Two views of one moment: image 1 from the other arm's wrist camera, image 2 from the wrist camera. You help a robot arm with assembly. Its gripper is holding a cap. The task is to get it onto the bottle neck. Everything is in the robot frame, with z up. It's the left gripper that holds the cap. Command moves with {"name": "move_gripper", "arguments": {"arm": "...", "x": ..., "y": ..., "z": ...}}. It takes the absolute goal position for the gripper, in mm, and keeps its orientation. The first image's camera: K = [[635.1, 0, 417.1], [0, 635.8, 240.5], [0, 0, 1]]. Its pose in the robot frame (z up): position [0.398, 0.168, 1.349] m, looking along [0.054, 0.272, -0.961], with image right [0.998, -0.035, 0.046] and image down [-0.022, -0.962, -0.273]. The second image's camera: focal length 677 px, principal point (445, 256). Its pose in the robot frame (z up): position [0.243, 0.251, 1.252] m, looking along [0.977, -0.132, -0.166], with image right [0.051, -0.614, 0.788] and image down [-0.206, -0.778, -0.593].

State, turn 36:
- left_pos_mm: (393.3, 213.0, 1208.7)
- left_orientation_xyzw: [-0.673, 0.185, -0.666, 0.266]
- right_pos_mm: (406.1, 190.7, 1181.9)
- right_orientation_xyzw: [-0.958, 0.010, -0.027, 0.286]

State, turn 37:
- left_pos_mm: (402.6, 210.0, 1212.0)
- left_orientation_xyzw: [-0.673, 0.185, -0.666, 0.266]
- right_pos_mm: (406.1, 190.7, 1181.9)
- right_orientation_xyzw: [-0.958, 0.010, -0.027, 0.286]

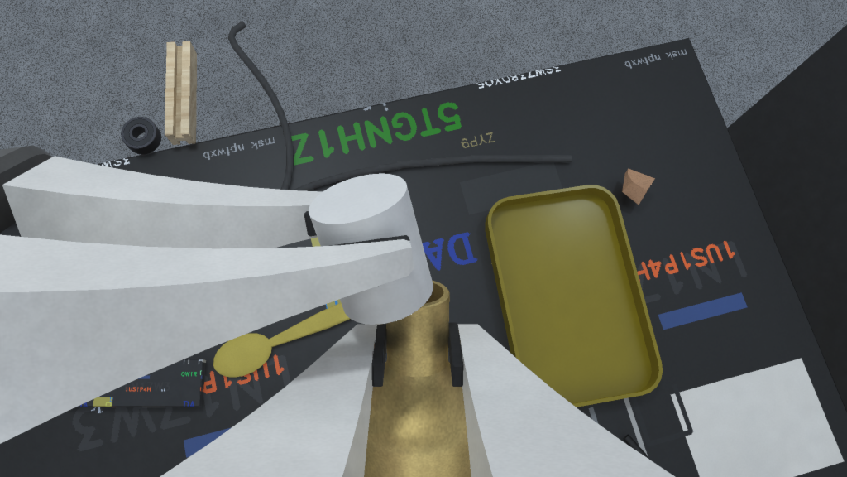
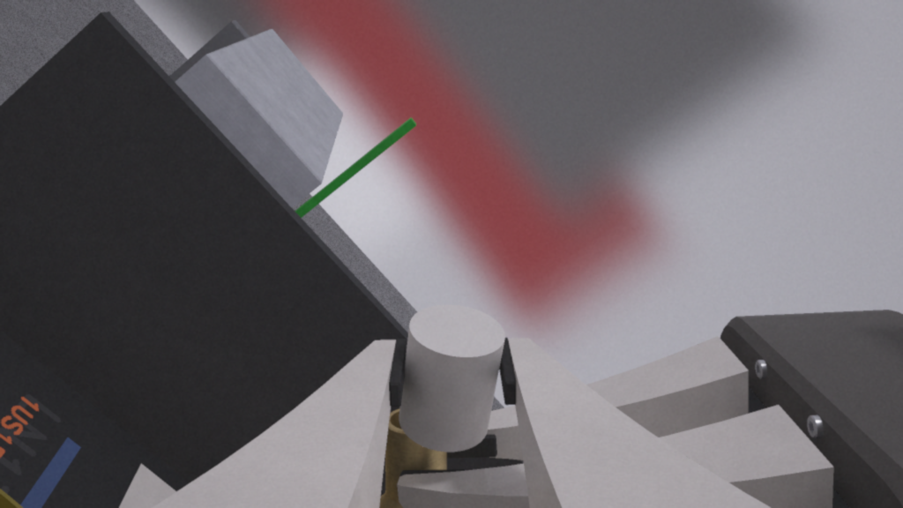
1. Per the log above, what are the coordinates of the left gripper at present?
(402.6, 210.0, 1212.0)

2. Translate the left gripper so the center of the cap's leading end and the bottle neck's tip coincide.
{"name": "move_gripper", "arguments": {"arm": "left", "x": 410.1, "y": 212.3, "z": 1204.0}}
